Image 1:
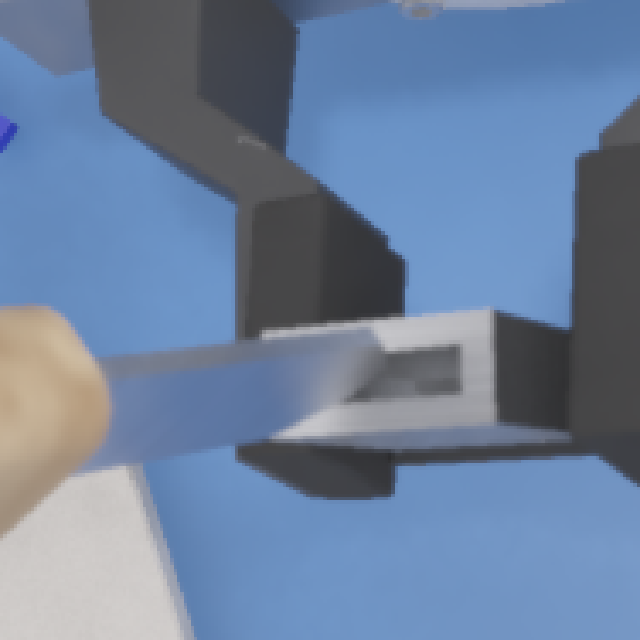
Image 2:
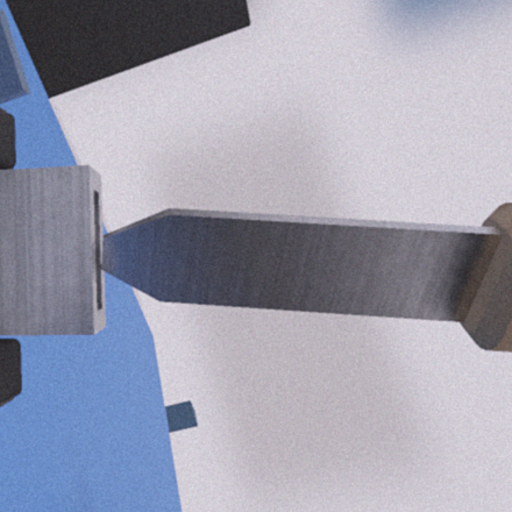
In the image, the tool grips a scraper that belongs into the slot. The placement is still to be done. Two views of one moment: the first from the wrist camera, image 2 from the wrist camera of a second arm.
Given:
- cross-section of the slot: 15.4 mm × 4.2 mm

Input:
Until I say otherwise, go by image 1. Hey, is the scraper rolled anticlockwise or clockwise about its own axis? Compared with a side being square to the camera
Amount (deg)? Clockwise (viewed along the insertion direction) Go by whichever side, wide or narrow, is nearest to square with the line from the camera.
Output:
29° anticlockwise
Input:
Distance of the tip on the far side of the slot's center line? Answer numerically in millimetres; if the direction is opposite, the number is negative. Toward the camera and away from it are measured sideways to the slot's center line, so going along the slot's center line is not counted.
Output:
+0.3
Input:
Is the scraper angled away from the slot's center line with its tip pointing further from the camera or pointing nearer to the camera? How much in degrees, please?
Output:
3° nearer
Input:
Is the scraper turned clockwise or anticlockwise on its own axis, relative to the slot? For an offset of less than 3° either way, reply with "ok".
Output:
anticlockwise
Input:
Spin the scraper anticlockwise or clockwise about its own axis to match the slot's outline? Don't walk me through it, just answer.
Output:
clockwise
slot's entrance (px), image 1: (373, 376)
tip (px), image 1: (367, 376)
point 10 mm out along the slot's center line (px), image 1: (322, 368)
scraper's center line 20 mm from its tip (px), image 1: (240, 396)
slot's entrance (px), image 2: (97, 250)
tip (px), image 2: (102, 252)
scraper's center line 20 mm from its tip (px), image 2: (258, 262)
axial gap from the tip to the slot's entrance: 0.5 mm
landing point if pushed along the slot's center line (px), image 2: (98, 252)
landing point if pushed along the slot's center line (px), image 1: (369, 376)
